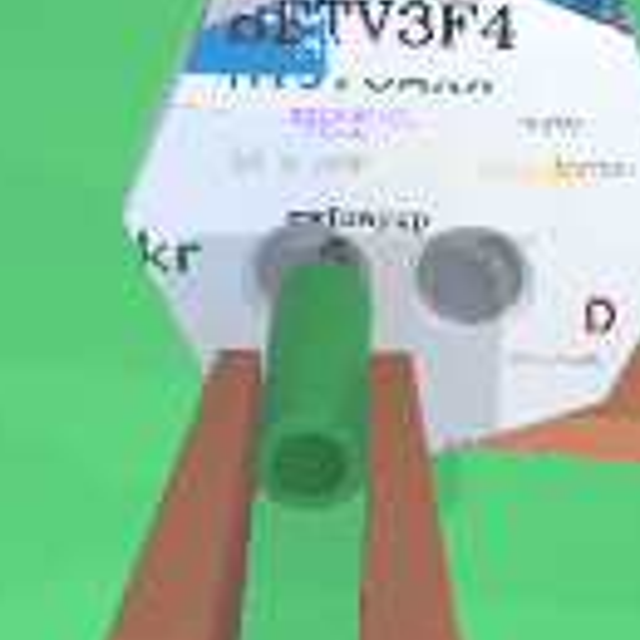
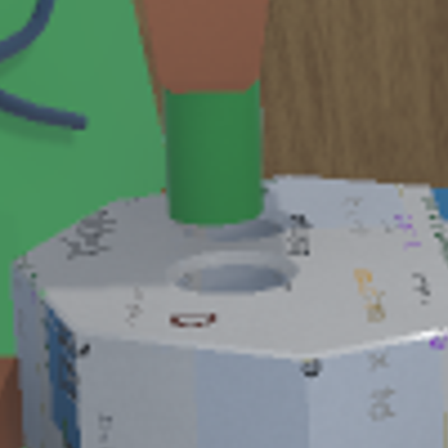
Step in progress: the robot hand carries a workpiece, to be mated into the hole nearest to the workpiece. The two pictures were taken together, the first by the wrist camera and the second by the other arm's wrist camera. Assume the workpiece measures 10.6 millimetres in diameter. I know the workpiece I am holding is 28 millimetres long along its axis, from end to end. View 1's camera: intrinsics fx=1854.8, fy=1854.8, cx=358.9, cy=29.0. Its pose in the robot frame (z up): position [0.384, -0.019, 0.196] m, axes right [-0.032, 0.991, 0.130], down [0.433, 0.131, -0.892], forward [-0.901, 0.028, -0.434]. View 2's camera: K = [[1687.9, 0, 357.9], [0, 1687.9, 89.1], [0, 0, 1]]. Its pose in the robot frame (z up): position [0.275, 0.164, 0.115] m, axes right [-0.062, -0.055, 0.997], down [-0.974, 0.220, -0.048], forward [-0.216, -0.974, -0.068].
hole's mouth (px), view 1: (306, 279)
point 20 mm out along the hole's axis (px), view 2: (228, 46)
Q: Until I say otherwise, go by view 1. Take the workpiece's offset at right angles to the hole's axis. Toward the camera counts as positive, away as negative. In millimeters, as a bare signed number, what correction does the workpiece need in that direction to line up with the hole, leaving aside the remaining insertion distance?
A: 1.8
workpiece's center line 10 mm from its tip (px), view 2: (212, 123)
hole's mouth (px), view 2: (233, 222)
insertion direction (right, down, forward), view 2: [0.01, 0.98, 0.22]
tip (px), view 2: (215, 211)
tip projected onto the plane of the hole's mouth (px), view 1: (323, 295)
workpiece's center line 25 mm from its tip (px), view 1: (310, 448)
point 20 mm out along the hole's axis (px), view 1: (295, 387)
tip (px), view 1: (322, 305)
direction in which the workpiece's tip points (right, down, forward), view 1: [0.03, -0.39, 0.92]
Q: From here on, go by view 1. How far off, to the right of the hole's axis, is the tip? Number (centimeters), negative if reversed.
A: 0.19
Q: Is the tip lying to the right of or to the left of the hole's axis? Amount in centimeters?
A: right, 0.19 cm
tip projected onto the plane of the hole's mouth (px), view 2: (216, 227)
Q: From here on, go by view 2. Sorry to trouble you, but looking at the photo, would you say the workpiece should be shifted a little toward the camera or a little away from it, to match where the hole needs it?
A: away
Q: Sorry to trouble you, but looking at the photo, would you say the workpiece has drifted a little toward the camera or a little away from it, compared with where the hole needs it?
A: toward
